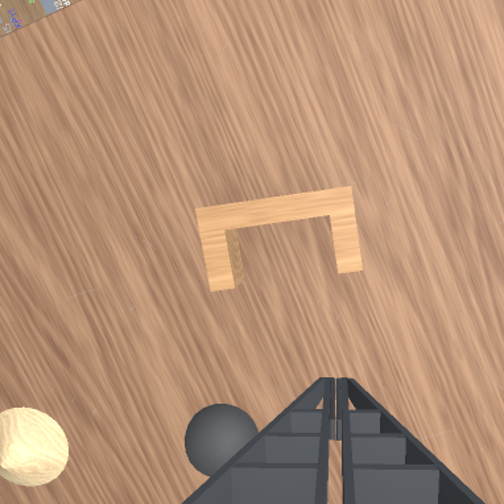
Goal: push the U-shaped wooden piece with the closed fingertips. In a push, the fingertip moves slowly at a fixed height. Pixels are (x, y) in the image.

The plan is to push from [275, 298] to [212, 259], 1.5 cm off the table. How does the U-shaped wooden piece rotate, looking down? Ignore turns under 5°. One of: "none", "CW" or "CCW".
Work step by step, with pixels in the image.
In the image, it goes mostly left.
The center of mass is at [280, 226].
The push's line passes below the center of mass.
Pushing left, below the center of mass, turns it clockwise.
Answer: CW
